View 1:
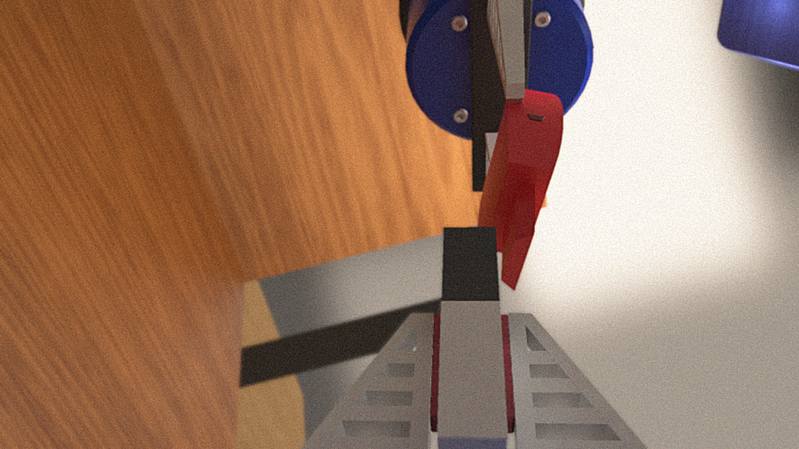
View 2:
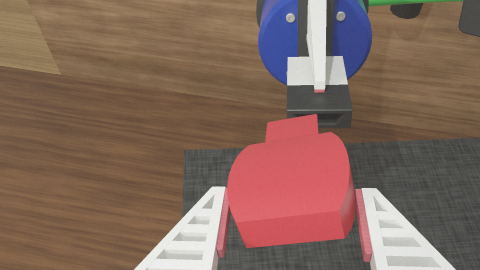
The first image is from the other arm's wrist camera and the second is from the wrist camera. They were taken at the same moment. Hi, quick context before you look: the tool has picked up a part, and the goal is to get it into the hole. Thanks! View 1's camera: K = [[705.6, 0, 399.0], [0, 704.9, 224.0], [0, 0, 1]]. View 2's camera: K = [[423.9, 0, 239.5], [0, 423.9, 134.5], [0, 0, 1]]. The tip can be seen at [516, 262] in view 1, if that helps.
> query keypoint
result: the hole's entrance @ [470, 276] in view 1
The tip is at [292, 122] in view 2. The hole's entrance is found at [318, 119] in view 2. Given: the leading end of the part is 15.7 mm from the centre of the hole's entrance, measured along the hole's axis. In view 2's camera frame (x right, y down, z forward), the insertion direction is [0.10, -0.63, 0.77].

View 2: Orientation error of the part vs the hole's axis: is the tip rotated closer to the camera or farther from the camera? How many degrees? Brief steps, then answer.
Tip at [292, 122]
50 mm back along its center line: [290, 215]
If it were straight, that would be at [293, 224]
The difference has a component of 8.3 px closer to the camera
At about 2.24 px/mm, that's 8.3 / 2.24 = 3.7 mm
Its back end leans asin(3.7 / 50) = 4° that way, so its tip points farther from the camera
Answer: 4 deg farther
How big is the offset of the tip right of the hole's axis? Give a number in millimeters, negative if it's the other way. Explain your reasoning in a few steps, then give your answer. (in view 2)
Tip at [292, 122], hole at [318, 119]
Gap along the axis ≈ 15.7 mm
Pushed straight in, it lands at [292, 99]
Its miss has a component of 25.1 px left
Scale that way ≈ 2.4 px/mm
Offset = 25.1 / 2.4 = 10.5 mm
Answer: -10.5
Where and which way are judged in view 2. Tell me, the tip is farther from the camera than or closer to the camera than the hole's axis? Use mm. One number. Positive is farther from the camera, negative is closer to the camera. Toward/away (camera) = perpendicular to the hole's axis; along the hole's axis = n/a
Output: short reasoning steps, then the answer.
View 2: tip at [292, 122], hole at [318, 119]
View 1: tip at [516, 262], hole at [470, 276]
Let g be the gap along the axis, d the offset away from view 2's camera, and s the offset to the right in view 2
s ≈ -10.5 mm
In view 2 it looks 0.2 mm out along the axis: 0.6 g + 0.8 d + 0.04 s = 0.2
In view 1 it looks 10.5 mm across the axis (right is positive): -1.0 d + 0.06 s = 10.5
Solving: g = 15.9 mm, d = -11.1 mm
Answer: -11.1
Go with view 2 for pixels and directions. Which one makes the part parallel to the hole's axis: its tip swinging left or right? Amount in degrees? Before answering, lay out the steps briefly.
Tip at [292, 122]
50 mm back along its center line: [290, 215]
If it were straight, that would be at [293, 224]
The difference has a component of 1.7 px left
At about 3.43 px/mm, that's 1.7 / 3.43 = 0.5 mm
Its back end leans asin(0.5 / 50) = 1° that way, so its tip points right
Answer: 1 deg left
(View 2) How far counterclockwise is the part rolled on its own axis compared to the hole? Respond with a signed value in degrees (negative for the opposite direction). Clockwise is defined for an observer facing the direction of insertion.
12
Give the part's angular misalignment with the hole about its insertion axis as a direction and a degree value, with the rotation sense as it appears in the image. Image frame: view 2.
anticlockwise 12 deg
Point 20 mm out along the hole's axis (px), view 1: [469, 214]
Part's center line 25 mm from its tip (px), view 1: [517, 197]
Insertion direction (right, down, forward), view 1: [-0.07, 0.65, -0.76]
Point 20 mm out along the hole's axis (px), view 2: [321, 150]
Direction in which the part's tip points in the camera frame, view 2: [0.12, -0.57, 0.81]
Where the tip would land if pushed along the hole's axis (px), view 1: [520, 313]
